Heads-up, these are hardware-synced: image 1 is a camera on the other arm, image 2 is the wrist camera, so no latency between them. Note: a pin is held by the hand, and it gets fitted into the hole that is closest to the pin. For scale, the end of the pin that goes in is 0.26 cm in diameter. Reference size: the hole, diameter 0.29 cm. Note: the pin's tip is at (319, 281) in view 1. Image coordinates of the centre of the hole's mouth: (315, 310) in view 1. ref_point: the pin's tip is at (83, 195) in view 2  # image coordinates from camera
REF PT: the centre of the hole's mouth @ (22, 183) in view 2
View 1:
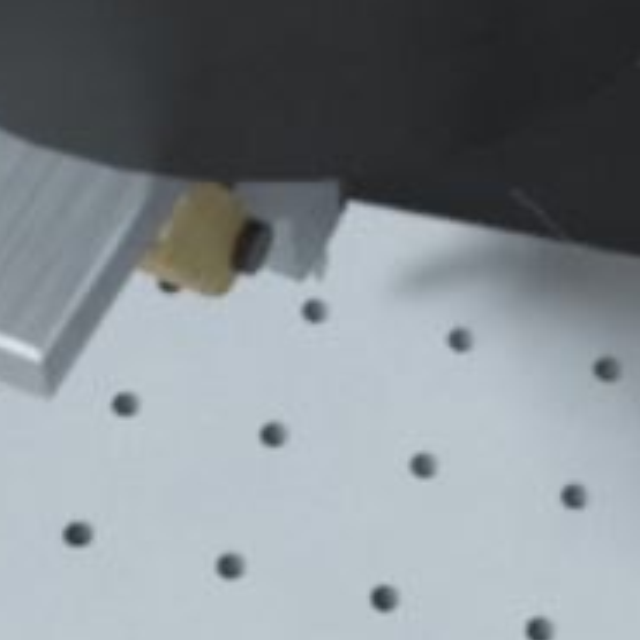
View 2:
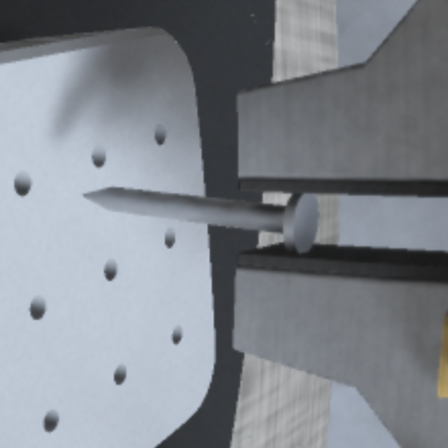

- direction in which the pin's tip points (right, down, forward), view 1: [0.03, 0.55, 0.84]
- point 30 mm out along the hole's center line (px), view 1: (301, 125)
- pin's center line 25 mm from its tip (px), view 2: (296, 221)

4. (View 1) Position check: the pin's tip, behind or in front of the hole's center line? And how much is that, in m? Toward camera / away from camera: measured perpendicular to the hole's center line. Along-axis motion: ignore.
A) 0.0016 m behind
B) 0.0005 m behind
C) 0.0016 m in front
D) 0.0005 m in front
C

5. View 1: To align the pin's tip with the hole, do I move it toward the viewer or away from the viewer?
away
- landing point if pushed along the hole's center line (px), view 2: (30, 192)
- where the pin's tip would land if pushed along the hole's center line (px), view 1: (322, 323)

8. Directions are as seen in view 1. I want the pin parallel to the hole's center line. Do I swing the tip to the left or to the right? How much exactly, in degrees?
Hard to tell from this view: somewhere between 14.0° left and 14.0° right. A closer look or another angle would help.
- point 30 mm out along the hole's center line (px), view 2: (272, 192)
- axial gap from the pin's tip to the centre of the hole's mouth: 0.0074 m
